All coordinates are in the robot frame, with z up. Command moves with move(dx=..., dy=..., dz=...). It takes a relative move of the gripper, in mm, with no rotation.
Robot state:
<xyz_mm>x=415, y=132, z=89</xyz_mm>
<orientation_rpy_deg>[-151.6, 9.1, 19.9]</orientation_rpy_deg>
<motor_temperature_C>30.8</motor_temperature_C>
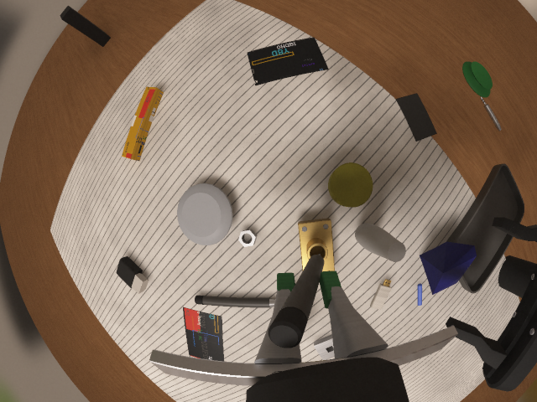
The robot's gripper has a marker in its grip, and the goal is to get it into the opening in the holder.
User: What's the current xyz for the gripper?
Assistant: x=415, y=132, z=89
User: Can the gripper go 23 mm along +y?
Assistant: move(dx=0, dy=23, dz=0)
